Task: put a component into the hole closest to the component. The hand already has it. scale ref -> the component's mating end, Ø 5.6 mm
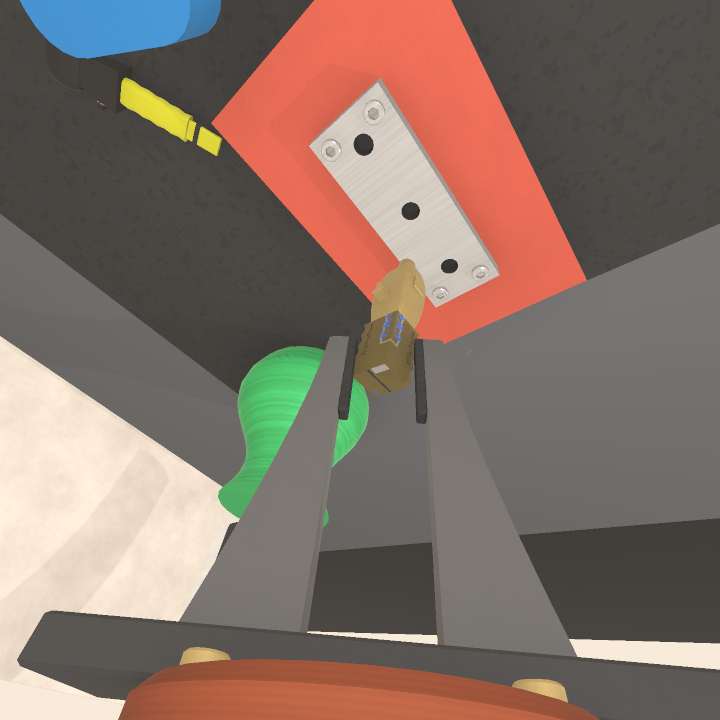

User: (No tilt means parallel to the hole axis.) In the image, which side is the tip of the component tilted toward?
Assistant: Right
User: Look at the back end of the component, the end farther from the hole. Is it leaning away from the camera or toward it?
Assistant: Away
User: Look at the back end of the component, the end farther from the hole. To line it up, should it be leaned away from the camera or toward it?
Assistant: Toward it
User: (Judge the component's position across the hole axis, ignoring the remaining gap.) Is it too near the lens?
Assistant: No
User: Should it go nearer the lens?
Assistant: Yes
